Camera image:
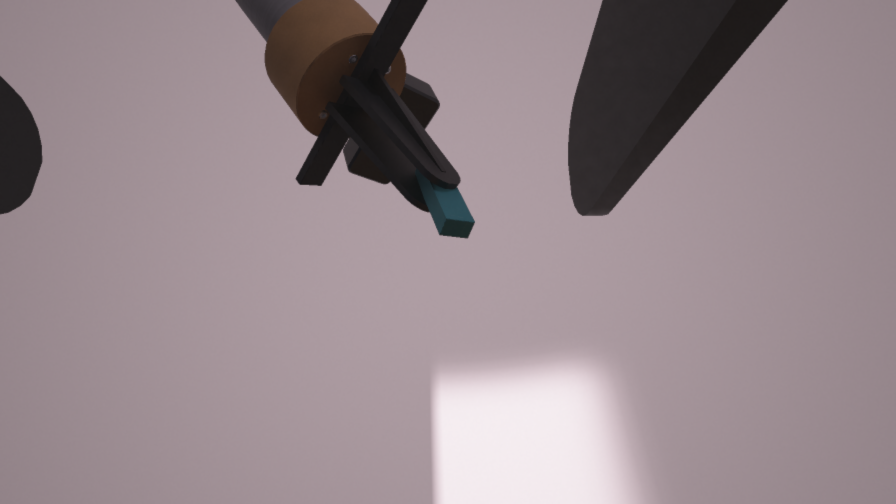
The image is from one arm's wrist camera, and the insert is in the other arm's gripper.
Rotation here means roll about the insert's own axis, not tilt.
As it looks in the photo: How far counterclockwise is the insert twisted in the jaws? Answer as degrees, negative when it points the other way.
+13.5
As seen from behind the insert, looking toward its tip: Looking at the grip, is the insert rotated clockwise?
Yes
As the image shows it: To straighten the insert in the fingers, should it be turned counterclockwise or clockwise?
Clockwise
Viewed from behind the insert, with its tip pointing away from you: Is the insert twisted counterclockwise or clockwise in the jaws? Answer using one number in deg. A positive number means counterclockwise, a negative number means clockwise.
-13.5
